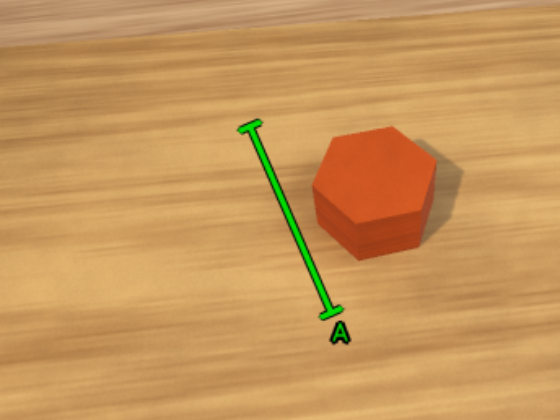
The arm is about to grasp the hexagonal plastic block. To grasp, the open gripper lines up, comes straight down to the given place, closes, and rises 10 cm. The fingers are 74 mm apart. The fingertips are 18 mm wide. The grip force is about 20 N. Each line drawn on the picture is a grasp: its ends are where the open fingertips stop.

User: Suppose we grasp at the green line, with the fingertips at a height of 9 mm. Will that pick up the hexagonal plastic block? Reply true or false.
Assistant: false
